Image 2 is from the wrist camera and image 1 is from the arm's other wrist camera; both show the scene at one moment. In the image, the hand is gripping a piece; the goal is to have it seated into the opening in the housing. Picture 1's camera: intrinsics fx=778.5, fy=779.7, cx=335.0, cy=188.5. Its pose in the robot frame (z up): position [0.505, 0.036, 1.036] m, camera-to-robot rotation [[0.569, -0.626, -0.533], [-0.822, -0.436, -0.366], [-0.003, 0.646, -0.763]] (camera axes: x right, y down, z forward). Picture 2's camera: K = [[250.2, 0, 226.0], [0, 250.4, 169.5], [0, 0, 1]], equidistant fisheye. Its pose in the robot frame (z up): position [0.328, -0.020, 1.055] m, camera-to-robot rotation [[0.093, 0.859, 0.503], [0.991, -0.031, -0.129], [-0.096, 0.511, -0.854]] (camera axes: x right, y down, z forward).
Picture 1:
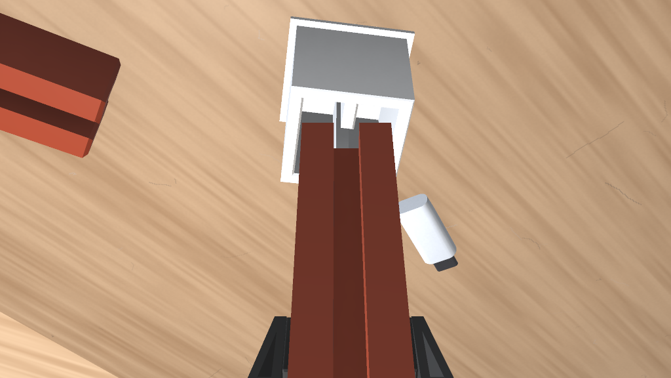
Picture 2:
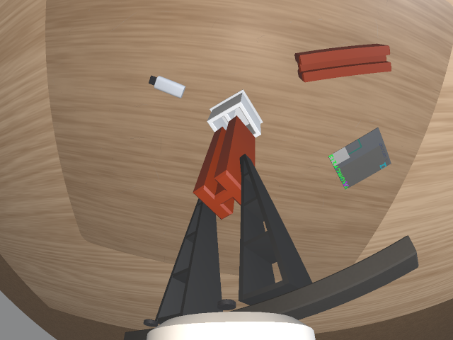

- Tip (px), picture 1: (346, 155)
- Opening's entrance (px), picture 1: (344, 143)
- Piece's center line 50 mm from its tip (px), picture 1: (348, 297)
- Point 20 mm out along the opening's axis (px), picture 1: (345, 190)
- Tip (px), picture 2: (234, 134)
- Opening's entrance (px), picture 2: (234, 128)
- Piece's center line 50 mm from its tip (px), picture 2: (229, 165)
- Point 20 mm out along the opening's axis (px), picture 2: (232, 137)
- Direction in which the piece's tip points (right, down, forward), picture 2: [0.10, -0.51, 0.85]
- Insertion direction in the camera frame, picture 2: [0.10, -0.51, 0.85]
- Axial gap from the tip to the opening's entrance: 8.1 mm
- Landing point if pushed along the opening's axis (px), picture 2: (235, 130)
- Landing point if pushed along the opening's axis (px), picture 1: (345, 136)

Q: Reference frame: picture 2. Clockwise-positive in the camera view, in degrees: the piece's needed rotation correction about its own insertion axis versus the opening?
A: 8°

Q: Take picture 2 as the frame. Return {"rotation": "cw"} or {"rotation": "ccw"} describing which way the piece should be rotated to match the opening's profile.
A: {"rotation": "cw"}

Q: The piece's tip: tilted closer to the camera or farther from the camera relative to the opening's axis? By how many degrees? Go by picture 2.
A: 0°

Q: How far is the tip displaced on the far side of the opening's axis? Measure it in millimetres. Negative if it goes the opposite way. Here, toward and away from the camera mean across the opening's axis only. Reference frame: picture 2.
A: 1.7
